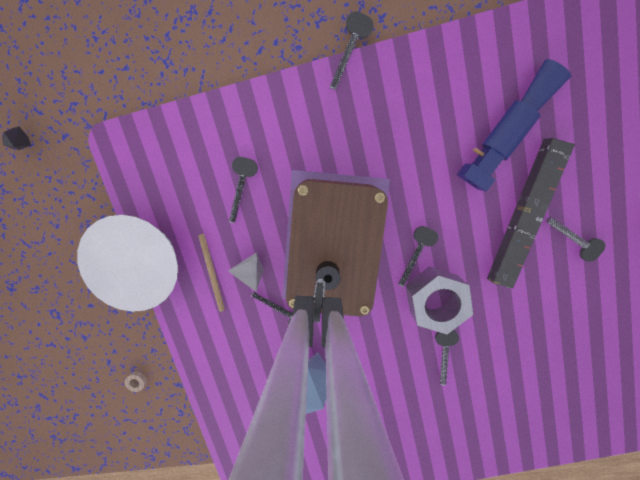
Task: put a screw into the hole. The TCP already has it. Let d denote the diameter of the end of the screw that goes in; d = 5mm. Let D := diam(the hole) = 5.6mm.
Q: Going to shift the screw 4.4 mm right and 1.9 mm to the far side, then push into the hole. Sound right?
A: Not yet. Swing the screw's rear end 9 degrees to the far side, pivoting on its tip. Then make that move, and push it straight in.
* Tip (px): (320, 283)
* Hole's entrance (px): (328, 278)
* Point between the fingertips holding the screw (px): (317, 304)
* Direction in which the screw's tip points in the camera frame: [0.04, -0.07, 1.00]
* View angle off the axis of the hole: 21 degrees
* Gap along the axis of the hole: 11.6 mm
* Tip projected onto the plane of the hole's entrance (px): (320, 275)
